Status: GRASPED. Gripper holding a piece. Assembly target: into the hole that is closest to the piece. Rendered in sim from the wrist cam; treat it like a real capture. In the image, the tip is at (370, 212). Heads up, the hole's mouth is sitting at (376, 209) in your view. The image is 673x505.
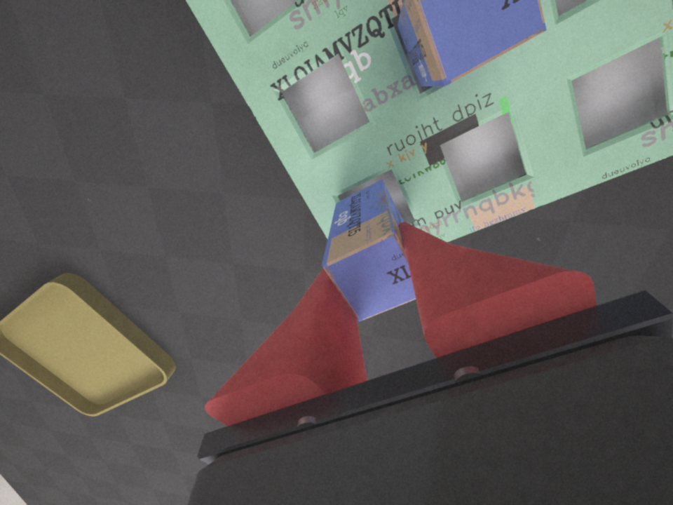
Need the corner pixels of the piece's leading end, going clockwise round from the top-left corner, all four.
(338, 203), (381, 180), (401, 221), (360, 241)
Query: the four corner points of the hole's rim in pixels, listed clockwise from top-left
(336, 196), (391, 169), (415, 222), (363, 244)
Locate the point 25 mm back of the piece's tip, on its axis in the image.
(371, 232)
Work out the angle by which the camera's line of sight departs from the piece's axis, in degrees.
20.0
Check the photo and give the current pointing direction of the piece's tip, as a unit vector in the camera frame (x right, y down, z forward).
[0.07, -0.46, 0.89]
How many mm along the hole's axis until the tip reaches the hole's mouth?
1.1 mm
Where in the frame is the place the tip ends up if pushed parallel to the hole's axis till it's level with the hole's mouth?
(370, 211)
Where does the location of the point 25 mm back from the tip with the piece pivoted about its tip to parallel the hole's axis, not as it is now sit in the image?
(368, 233)
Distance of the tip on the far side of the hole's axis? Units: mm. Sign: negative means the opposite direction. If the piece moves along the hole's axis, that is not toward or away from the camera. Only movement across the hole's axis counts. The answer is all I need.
1.4
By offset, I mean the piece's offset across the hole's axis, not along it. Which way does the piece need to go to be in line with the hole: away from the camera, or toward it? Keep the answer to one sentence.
It needs to go toward the camera.
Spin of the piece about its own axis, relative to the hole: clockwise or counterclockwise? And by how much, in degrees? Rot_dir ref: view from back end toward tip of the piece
1.2° counterclockwise
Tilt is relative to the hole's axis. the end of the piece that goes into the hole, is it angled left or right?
left
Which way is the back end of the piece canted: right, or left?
It's canted right.
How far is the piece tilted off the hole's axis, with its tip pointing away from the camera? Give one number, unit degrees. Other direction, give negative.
1.0
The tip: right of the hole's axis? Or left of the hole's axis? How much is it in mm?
2.9 mm left
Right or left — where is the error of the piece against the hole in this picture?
Left
